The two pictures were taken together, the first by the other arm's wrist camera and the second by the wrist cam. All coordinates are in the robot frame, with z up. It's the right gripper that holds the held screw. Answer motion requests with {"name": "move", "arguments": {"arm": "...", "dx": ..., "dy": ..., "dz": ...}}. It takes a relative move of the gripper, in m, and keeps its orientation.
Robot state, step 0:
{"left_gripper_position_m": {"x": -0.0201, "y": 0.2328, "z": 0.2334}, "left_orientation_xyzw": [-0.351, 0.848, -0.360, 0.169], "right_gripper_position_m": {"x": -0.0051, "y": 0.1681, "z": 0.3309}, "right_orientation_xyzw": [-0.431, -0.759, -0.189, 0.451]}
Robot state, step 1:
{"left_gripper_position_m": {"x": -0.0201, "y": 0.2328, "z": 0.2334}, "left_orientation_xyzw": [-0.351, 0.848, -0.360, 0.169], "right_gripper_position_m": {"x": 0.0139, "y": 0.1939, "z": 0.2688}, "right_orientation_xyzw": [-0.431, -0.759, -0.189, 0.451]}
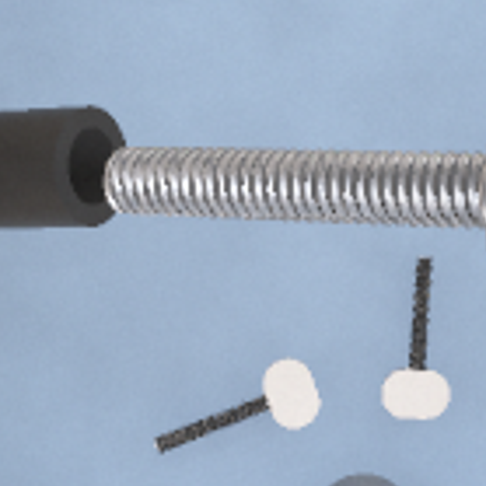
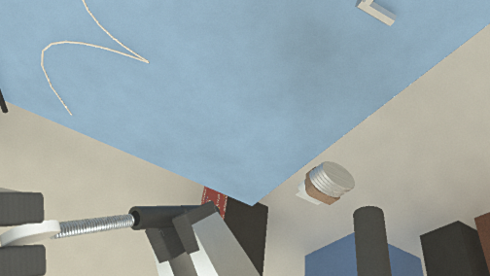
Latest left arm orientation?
[-0.351, 0.848, -0.360, 0.169]
